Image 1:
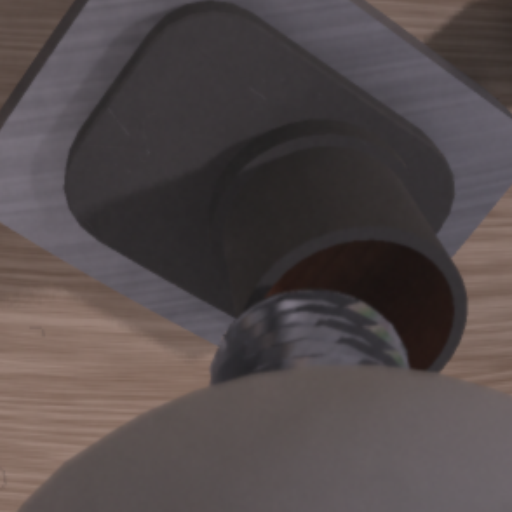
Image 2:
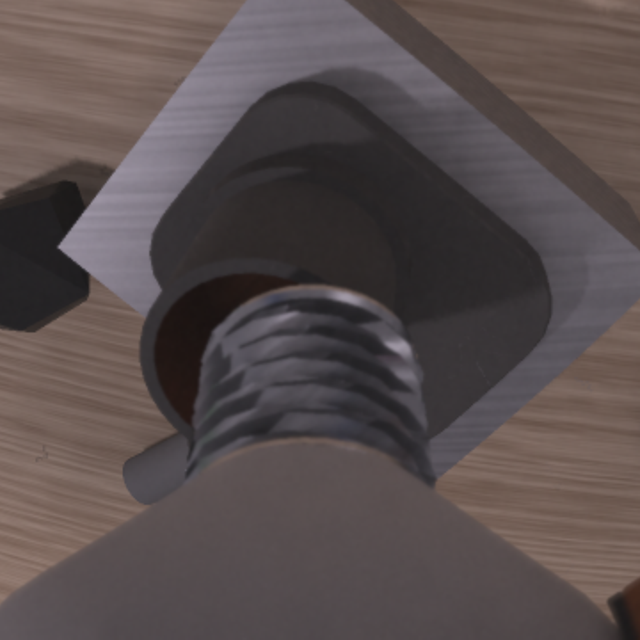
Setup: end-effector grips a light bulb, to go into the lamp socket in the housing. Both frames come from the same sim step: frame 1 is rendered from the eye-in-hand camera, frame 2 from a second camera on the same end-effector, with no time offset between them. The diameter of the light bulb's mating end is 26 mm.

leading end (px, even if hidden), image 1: (309, 370)
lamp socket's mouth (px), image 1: (356, 327)
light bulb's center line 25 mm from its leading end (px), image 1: (319, 479)
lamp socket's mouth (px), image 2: (259, 370)
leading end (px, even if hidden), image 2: (312, 366)
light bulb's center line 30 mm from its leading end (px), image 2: (306, 568)
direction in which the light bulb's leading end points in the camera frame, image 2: [0.06, -0.40, 0.91]
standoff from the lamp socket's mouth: 3.6 mm
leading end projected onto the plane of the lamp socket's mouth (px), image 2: (316, 351)
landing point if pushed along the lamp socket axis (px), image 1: (304, 354)
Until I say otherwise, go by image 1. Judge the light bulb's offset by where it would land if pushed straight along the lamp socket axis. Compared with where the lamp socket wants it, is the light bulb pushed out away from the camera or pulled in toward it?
Pushed out
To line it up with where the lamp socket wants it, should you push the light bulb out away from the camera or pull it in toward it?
Pull in
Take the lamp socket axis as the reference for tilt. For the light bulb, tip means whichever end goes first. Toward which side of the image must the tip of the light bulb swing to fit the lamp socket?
Left
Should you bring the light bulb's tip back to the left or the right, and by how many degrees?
The left, 5°
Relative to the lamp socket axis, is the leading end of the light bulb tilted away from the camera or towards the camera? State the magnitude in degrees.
away, 10°
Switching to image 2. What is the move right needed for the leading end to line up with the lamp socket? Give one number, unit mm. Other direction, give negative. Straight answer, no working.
-6.0
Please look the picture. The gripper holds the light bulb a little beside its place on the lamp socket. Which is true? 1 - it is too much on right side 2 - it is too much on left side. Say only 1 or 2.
1
